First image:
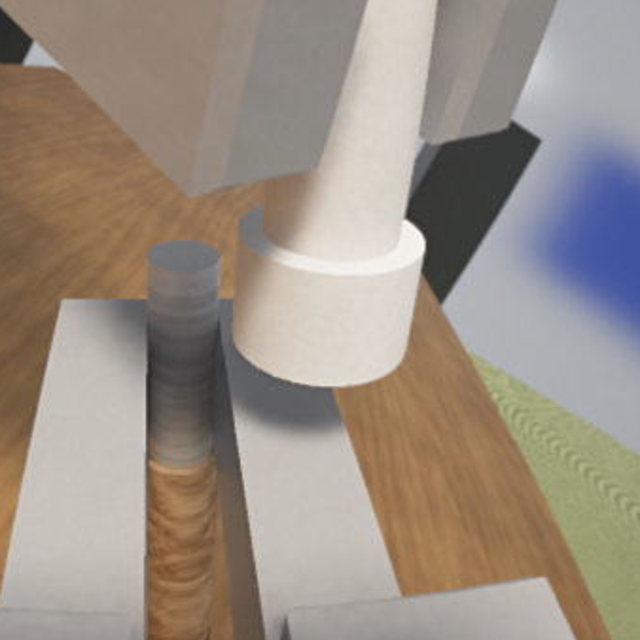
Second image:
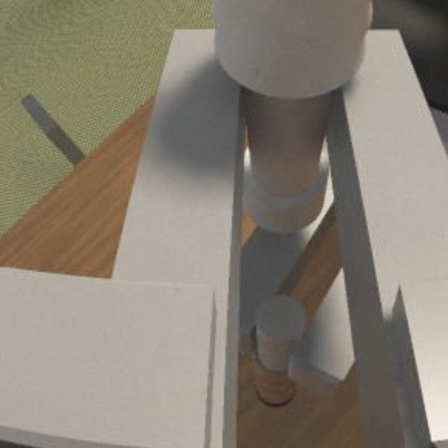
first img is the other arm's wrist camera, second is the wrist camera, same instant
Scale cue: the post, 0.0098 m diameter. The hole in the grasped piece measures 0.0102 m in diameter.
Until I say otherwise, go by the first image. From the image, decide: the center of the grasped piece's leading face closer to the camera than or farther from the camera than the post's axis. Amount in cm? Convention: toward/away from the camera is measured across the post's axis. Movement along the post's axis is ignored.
2.18 cm closer
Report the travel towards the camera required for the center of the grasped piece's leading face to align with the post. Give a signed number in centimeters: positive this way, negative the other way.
-2.18
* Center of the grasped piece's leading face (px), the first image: (319, 337)
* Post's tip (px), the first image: (183, 255)
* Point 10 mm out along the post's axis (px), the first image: (184, 184)
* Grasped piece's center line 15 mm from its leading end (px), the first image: (334, 201)
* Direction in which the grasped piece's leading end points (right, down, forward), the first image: [-0.01, 0.91, 0.42]
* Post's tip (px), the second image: (280, 317)
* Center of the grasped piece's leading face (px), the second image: (283, 196)
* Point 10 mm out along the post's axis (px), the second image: (281, 302)
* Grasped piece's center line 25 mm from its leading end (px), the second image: (286, 132)
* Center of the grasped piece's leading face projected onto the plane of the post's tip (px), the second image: (282, 200)
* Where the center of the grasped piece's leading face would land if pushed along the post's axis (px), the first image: (317, 352)
